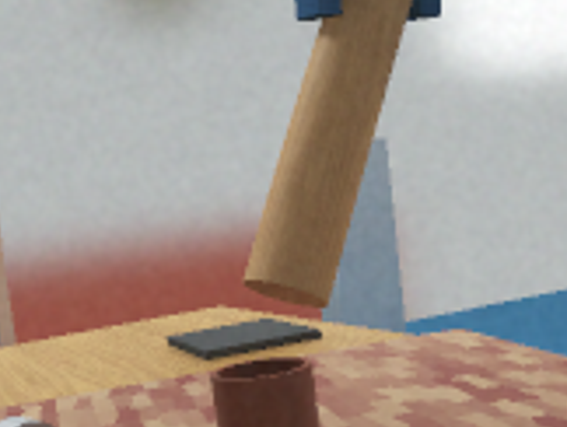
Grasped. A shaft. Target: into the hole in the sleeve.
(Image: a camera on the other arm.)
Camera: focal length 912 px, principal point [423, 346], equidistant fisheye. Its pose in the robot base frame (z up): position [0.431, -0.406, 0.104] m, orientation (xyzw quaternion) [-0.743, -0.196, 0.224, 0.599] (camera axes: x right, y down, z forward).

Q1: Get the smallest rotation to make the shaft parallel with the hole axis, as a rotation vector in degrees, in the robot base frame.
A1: [27, -5, 0]

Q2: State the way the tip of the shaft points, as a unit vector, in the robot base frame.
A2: [-0.08, -0.45, -0.89]

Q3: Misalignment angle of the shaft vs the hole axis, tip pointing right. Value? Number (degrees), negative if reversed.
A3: -22

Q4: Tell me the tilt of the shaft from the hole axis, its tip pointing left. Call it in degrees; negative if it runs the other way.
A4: 22

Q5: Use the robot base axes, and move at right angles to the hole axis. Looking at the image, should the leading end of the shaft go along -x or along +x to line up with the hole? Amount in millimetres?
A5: -x, 9.7 mm

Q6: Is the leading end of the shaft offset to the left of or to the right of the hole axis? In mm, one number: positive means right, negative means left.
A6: 11.1

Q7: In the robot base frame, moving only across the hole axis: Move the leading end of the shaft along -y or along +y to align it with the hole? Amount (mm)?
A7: -y, 6.0 mm

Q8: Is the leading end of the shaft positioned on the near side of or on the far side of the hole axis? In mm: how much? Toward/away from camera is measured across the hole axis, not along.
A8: Hard to tell from this view: probably between 11.0 mm to the near side and 15.0 mm to the far side. I'd look again from closer, or from another side.

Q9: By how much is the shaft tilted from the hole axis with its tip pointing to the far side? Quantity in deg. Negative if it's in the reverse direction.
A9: -17

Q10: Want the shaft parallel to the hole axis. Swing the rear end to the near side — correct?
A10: yes

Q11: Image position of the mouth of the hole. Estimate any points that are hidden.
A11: [260, 367]

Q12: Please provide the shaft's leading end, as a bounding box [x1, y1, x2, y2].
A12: [242, 279, 328, 307]

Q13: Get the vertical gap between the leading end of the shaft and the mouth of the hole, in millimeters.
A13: 23.5 mm

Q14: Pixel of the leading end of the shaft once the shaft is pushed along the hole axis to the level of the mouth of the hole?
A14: [294, 365]
